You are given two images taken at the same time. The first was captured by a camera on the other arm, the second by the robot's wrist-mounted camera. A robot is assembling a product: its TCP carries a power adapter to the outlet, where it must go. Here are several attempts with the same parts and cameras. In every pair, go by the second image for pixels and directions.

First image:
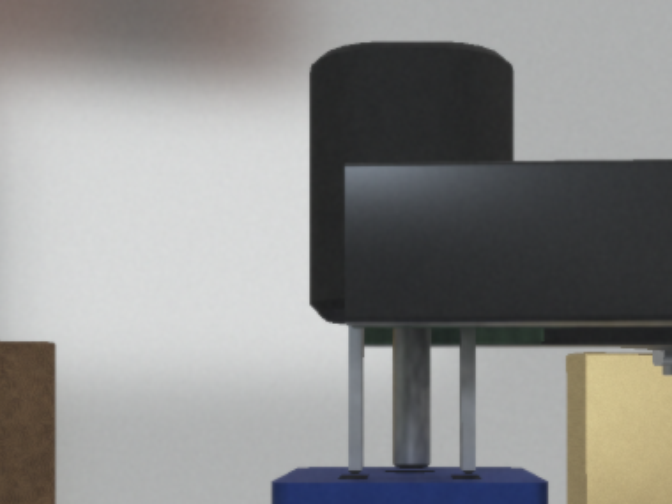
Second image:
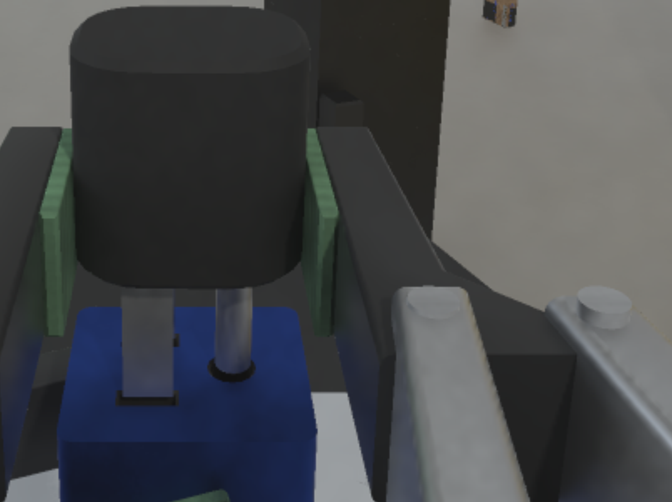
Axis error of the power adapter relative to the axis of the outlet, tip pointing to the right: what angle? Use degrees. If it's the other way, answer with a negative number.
0

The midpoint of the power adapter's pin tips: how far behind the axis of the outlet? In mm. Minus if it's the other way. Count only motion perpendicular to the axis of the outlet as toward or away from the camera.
0

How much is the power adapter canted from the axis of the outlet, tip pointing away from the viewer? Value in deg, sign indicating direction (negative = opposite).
0

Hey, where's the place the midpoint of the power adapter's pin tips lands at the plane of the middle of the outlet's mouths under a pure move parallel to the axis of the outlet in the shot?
[188, 368]

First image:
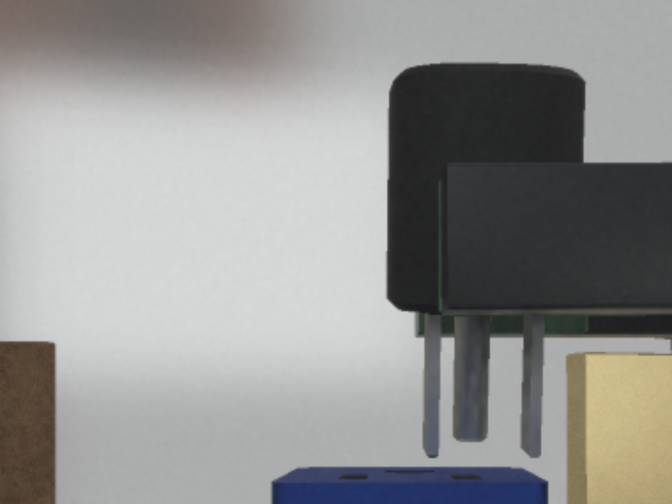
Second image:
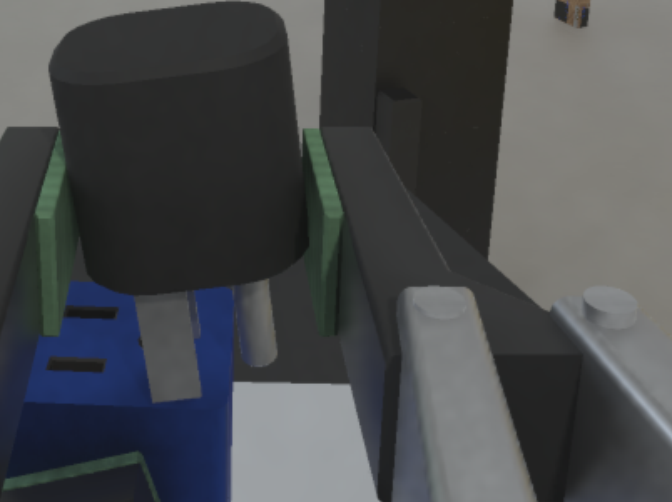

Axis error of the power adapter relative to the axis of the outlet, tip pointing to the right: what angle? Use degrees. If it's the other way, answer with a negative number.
8

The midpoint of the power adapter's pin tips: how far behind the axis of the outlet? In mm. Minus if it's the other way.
-10

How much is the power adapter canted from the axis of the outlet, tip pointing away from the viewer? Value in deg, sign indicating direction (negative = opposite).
0

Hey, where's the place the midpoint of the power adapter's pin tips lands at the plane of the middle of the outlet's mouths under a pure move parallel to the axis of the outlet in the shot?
[216, 380]

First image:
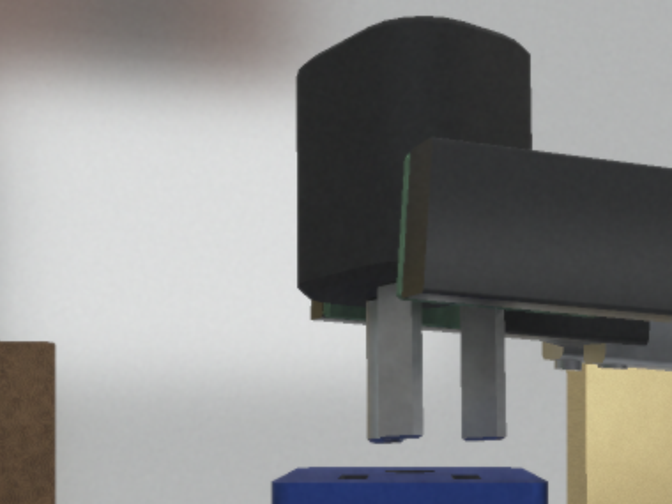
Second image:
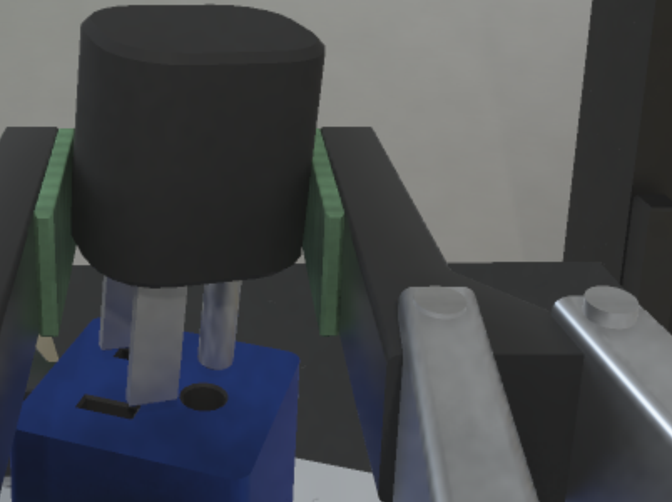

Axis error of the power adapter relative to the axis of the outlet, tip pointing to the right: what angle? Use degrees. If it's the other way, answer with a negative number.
-4

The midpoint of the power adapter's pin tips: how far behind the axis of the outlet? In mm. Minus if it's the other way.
-1

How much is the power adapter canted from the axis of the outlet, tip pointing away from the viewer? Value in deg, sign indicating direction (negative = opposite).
1

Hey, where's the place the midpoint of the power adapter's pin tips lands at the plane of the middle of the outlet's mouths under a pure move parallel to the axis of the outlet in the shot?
[173, 393]
